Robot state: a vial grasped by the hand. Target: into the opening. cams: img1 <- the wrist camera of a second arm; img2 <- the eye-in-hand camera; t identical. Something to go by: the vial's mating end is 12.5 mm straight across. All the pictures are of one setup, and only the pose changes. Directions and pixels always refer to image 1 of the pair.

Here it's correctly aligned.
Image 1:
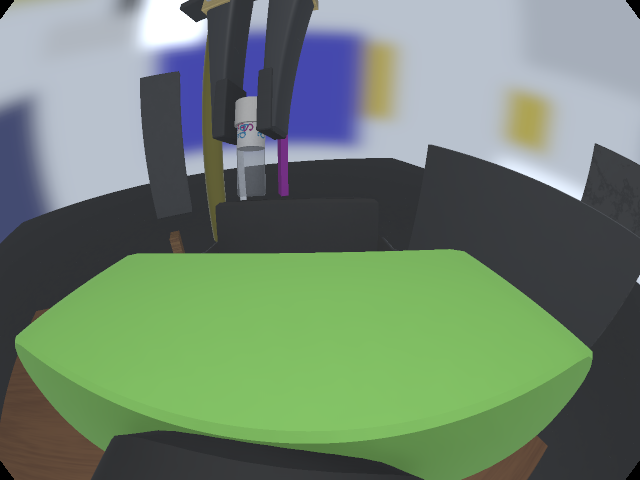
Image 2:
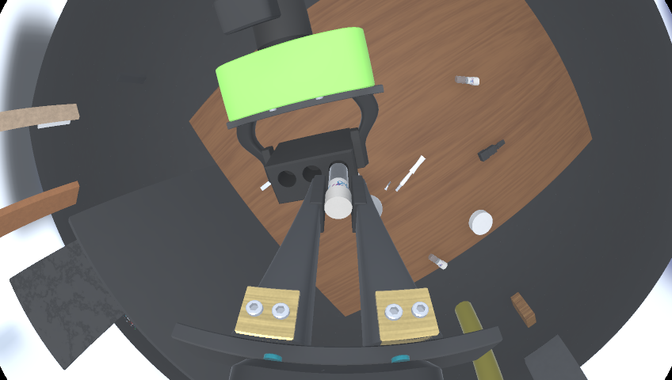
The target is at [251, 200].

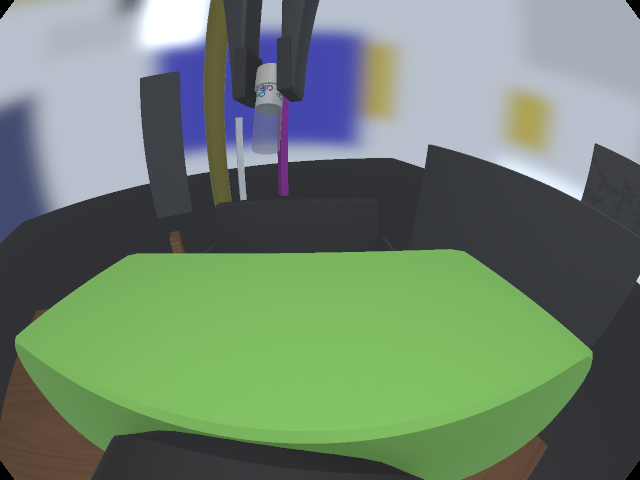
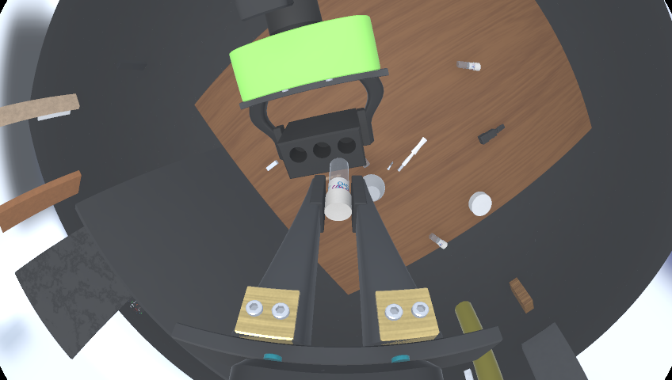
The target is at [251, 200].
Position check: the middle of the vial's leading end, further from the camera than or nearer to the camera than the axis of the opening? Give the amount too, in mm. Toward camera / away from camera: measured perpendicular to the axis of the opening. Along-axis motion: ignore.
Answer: Further, 1.1 mm

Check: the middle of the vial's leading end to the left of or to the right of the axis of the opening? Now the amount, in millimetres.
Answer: Right, 6.6 mm

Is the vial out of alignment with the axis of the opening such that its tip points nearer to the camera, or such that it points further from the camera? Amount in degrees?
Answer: Nearer, 5°
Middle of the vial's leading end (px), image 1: [265, 151]
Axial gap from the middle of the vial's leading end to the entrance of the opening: 21.8 mm

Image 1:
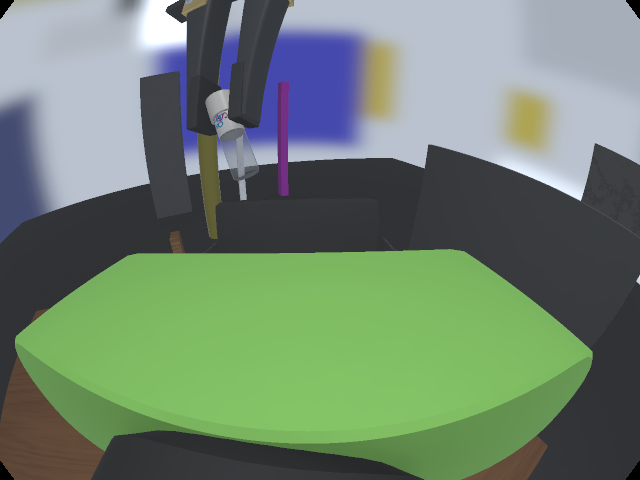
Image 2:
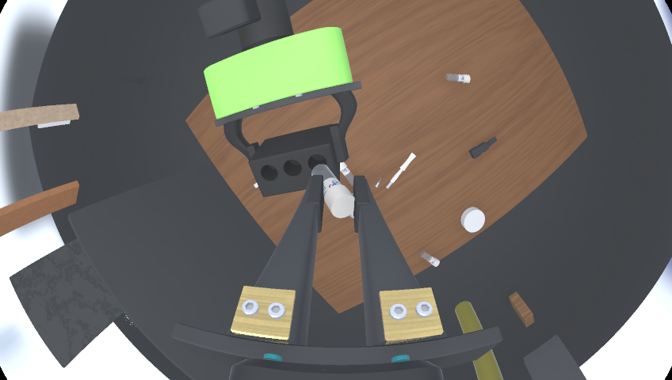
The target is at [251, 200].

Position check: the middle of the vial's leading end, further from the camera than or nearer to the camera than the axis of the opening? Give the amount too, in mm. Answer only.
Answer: Further, 2.3 mm

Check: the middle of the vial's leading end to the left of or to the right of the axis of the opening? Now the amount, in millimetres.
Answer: Left, 1.8 mm

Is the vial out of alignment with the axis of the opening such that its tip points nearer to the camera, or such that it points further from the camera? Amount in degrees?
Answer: Nearer, 10°
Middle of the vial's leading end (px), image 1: [246, 175]
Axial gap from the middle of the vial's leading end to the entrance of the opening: 11.3 mm

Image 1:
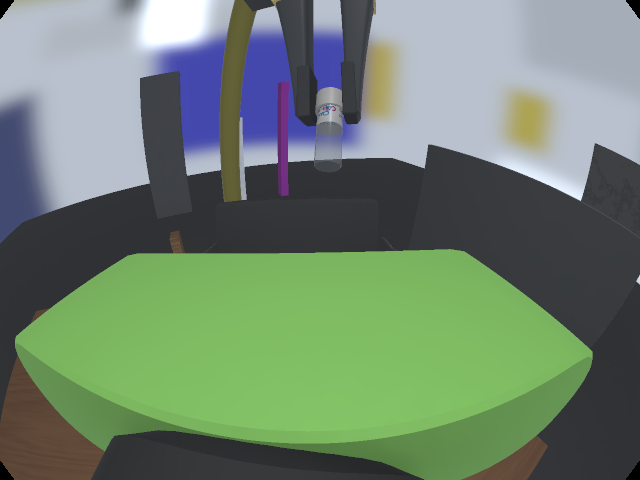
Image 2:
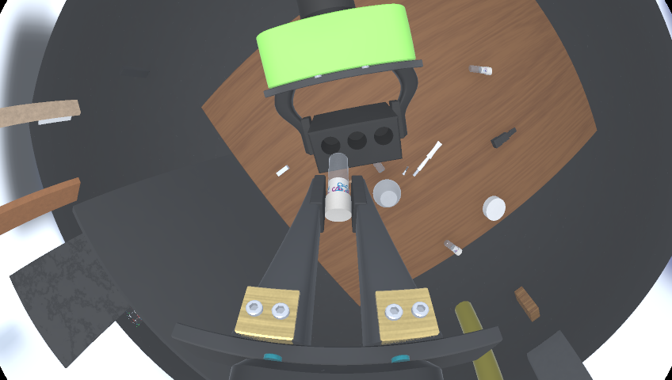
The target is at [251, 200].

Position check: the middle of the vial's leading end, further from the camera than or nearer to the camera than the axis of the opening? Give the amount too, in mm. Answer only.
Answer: Further, 1.1 mm

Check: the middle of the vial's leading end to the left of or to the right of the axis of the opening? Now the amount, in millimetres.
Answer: Right, 33.8 mm

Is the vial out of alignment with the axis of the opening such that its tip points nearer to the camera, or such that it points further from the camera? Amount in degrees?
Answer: Nearer, 20°
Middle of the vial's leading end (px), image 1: [327, 166]
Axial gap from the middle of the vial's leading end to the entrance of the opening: 14.1 mm
